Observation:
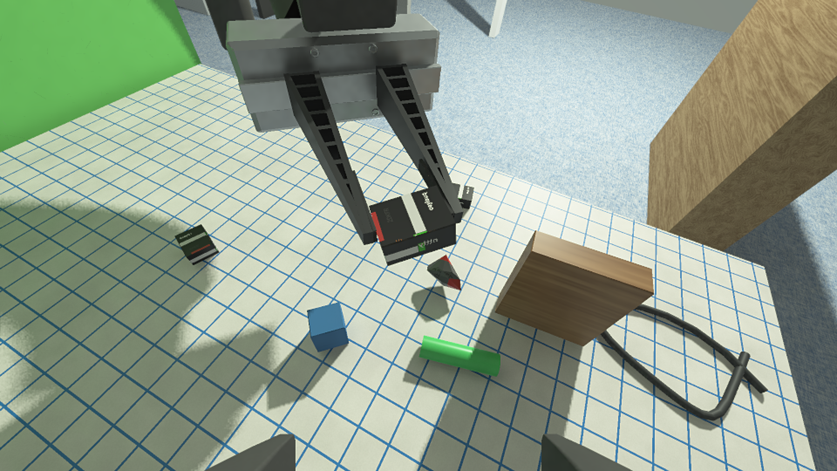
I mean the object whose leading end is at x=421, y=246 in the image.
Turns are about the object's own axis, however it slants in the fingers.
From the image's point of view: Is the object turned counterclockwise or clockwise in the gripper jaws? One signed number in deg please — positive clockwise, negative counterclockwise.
-10
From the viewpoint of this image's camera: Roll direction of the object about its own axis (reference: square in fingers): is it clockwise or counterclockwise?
counterclockwise
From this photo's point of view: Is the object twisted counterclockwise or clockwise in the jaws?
counterclockwise
